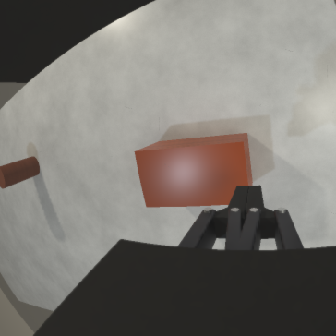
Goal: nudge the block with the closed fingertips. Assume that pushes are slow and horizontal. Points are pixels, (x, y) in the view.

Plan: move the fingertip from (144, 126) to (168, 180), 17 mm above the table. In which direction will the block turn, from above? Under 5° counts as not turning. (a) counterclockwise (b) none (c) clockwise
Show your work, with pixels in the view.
In the view, it goes mostly down.
The center of mass is at (197, 168). Projected to the push's height, it's at (200, 165).
The push's line passes left of the center of mass.
Pushing down, left of the center of mass, turns it counterclockwise.
Answer: a
